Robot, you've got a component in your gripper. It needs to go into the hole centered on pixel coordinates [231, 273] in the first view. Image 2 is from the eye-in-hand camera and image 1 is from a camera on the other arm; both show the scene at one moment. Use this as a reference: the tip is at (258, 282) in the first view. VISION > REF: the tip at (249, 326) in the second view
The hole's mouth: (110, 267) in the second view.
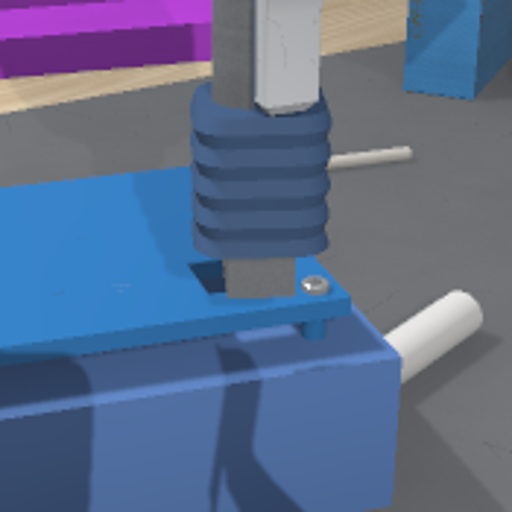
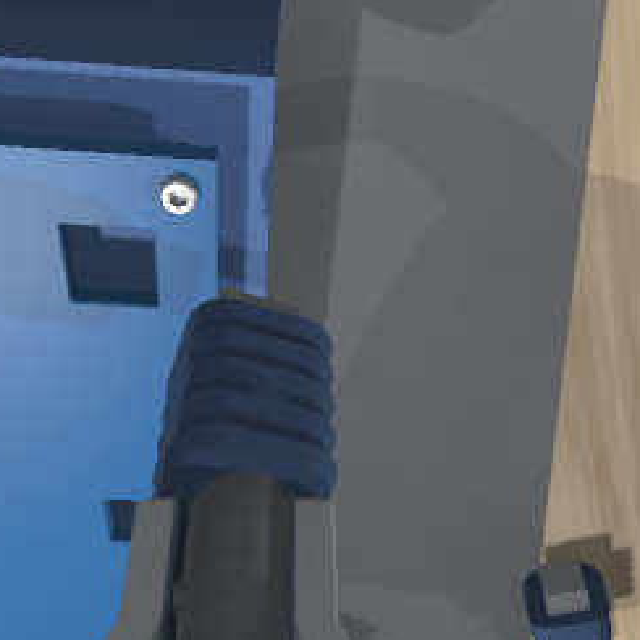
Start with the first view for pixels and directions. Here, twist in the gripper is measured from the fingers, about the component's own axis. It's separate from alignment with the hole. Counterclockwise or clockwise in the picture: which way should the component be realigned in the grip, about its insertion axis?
counterclockwise
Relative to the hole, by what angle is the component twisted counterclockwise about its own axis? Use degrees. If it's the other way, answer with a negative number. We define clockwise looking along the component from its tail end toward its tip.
-15
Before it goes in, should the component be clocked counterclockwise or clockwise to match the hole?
counterclockwise
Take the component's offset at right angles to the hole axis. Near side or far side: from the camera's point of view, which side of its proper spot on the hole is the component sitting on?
Near side
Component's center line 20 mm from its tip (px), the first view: (259, 186)
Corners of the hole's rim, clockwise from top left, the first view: (187, 263), (252, 254), (276, 284), (209, 293)
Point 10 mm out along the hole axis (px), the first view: (231, 229)
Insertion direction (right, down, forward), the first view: [0.02, 0.92, 0.38]
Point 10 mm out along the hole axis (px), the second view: (100, 305)
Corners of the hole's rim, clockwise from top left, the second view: (59, 225), (152, 231), (158, 306), (71, 301)
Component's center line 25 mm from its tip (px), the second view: (242, 443)
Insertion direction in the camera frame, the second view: [0.01, -0.74, 0.67]
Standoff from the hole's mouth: 9.4 mm
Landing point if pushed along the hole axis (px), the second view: (252, 290)
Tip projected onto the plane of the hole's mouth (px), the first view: (257, 326)
